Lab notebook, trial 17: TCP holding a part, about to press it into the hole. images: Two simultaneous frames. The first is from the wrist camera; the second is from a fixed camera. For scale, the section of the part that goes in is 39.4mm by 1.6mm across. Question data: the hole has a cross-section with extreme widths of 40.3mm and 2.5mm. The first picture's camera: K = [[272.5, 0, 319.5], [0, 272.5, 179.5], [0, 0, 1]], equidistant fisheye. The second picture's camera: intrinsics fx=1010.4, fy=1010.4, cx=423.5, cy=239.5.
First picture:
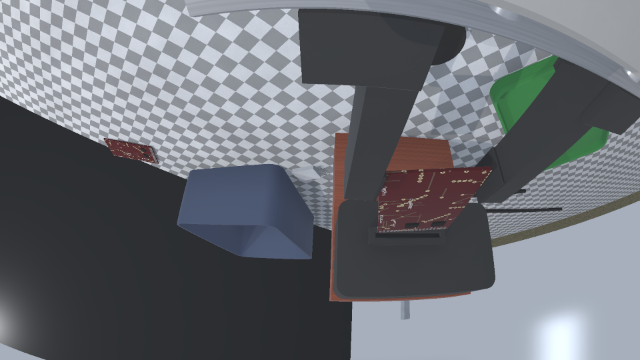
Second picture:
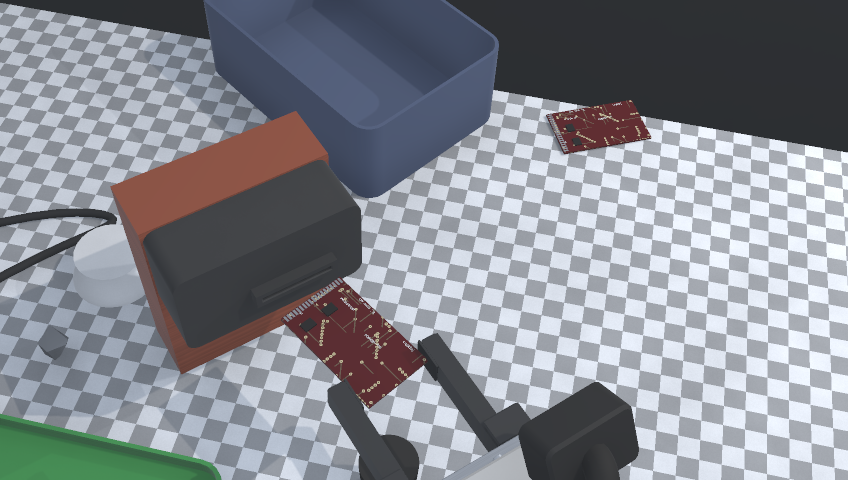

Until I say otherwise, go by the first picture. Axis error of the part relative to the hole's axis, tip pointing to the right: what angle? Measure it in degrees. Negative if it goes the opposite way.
11
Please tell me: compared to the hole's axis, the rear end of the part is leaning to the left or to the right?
Left
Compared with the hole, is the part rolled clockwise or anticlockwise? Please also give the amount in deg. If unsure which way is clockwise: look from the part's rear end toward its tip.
0°
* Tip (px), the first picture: (412, 229)
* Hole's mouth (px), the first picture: (409, 235)
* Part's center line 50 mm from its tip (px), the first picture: (428, 193)
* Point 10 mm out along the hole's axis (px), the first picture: (414, 230)
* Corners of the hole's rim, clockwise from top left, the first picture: (376, 232), (439, 232), (440, 236), (376, 236)
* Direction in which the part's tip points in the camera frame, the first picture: [0.19, 0.45, 0.88]
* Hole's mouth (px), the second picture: (297, 283)
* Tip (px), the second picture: (310, 298)
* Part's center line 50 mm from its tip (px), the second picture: (374, 360)
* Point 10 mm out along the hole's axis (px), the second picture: (306, 297)
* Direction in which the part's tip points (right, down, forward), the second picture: [-0.68, -0.60, 0.42]
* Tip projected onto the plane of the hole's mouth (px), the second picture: (300, 282)
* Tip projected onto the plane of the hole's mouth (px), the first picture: (406, 235)
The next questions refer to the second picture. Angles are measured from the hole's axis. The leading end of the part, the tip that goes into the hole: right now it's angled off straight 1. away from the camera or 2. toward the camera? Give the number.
2
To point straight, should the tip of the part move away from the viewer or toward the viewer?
away
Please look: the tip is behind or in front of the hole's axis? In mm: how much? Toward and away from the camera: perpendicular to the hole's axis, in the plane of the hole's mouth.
0 mm
